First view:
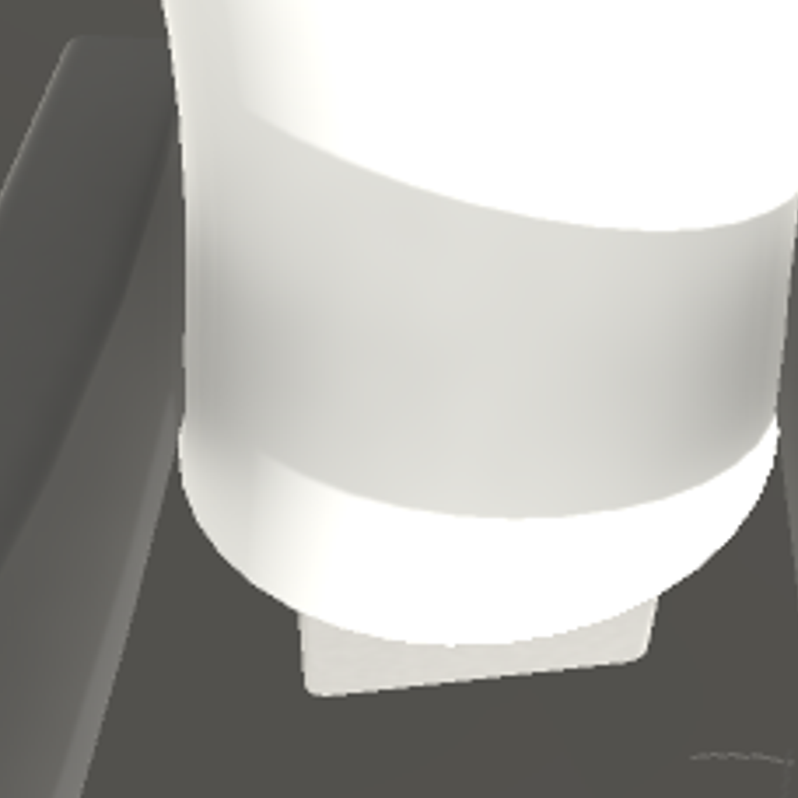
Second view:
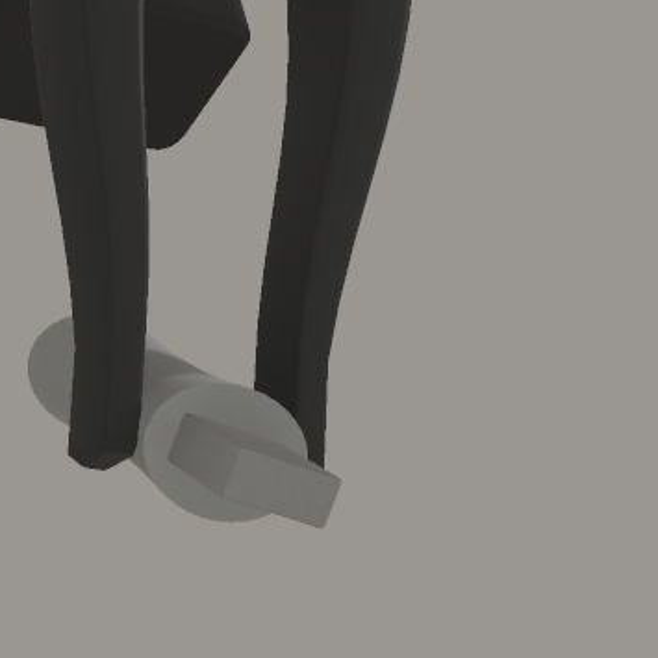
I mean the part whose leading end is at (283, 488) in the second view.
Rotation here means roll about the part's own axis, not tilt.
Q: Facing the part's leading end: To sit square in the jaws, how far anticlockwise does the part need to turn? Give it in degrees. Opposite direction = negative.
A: 8.3

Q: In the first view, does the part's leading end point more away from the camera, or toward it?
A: away

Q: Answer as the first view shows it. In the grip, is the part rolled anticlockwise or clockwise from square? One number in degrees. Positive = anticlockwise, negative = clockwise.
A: 8.3

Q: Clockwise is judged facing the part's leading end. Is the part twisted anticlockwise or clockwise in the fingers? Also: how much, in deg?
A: clockwise, 8.3°
